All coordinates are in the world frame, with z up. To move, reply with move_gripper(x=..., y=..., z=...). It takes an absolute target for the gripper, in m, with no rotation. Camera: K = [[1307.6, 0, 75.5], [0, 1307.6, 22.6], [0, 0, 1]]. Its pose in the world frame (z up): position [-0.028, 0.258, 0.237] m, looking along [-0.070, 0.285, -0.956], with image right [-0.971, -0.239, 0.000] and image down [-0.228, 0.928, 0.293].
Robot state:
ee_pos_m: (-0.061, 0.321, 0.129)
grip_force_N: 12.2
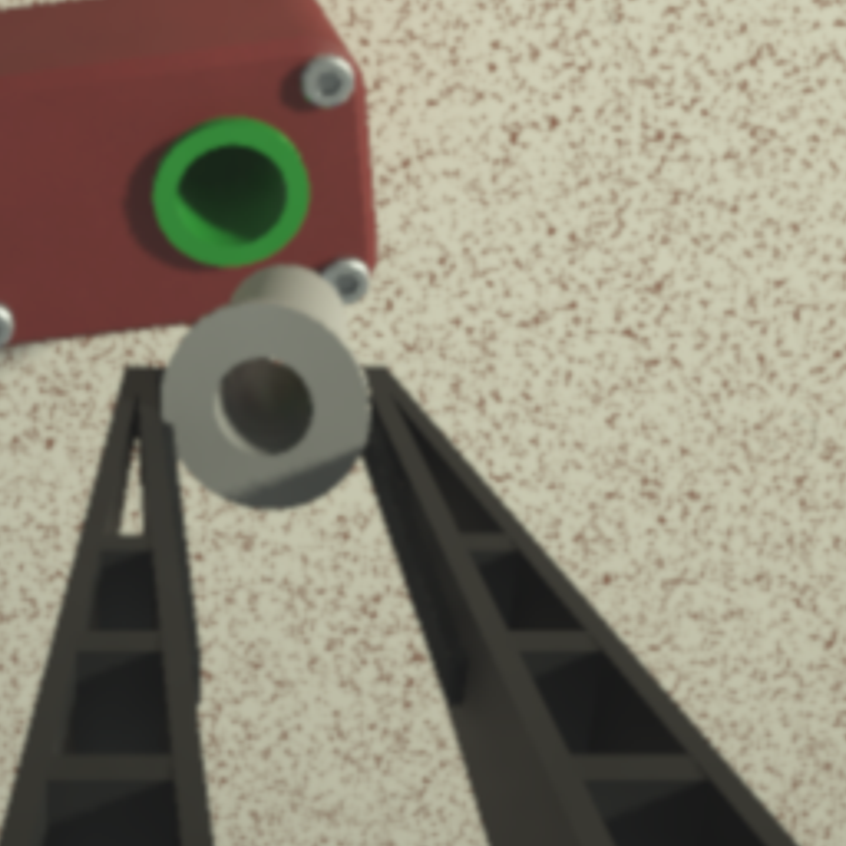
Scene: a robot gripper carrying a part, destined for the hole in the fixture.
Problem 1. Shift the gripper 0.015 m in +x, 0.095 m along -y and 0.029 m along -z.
move_gripper(x=-0.046, y=0.226, z=0.100)
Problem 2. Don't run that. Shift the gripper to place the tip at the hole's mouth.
move_gripper(x=-0.058, y=0.320, z=0.100)
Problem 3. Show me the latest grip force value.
12.2 N
